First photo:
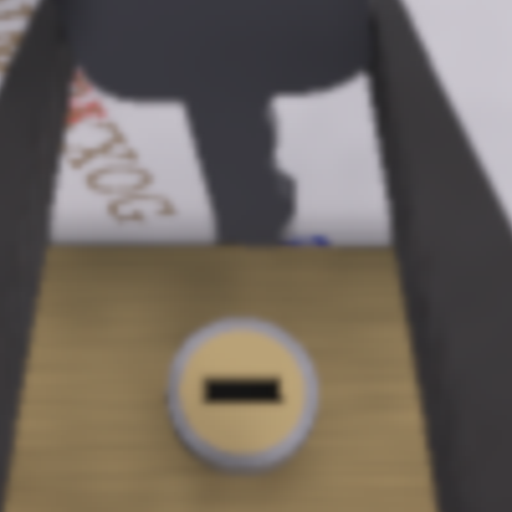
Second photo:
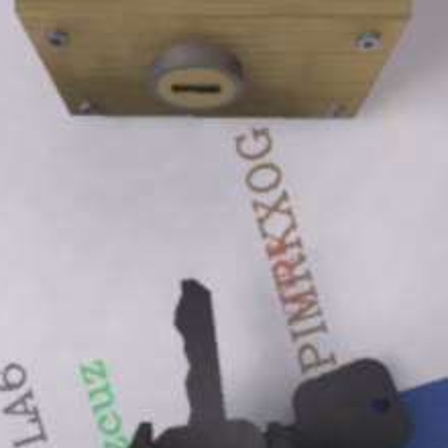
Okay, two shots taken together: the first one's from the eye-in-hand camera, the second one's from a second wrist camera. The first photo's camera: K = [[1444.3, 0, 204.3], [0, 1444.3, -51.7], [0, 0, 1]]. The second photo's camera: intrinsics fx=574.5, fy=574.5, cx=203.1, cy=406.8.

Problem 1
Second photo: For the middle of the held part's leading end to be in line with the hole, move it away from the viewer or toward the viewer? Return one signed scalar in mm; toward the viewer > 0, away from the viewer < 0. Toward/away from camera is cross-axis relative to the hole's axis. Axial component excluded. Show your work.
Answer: The second photo: tip at (187, 279), hole at (196, 88)
The first photo: tip at (265, 236), hole at (242, 390)
Let g be the gap along the axis, d the offset away from the second photo's camera, and s the offset to the right in the second photo
s ≈ -1.2 mm
In the second photo it looks 33.6 mm out along the axis: 0.9 g + 0.44 d = 33.6
In the first photo it looks 14.9 mm out along the axis: 0.34 g + 0.94 d - 0.05 s = 14.9
Solving: g = 36.0 mm, d = 2.8 mm
Answer: 2.8

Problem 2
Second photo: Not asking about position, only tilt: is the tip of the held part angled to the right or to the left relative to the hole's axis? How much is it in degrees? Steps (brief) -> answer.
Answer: Tip at (187, 279)
30 mm back along its center line: (205, 427)
If it were straight, that would be at (185, 428)
The difference has a component of 20.4 px to the right
At about 4.91 px/mm, that's 20.4 / 4.91 = 4.2 mm
Its tail end leans asin(4.2 / 30) = 8° that way, so its tip points to the left
Answer: left, 8°

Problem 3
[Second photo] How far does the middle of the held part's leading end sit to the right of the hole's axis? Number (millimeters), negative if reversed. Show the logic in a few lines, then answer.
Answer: Tip at (187, 279), hole at (196, 88)
Gap along the axis ≈ 36.0 mm
Pushed straight in, it lands at (190, 95)
Its miss has a component of 5.9 px to the left
Scale that way ≈ 5.13 px/mm
Offset = 5.9 / 5.13 = 1.2 mm
Answer: -1.2
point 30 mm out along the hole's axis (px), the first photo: (251, 286)
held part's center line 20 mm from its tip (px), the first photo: (243, 135)
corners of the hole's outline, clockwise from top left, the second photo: (171, 84), (221, 84), (220, 93), (172, 92)
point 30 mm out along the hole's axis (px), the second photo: (193, 246)
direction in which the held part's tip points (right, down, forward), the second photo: [-0.12, -0.99, -0.06]
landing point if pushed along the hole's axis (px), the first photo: (252, 368)

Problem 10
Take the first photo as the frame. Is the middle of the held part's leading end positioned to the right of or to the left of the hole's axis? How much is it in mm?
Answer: right, 1.0 mm

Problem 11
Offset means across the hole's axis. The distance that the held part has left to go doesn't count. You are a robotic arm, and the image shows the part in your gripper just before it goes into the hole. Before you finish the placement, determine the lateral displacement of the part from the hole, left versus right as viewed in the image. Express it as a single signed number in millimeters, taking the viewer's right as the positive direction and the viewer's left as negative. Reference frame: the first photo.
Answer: +1.0 mm
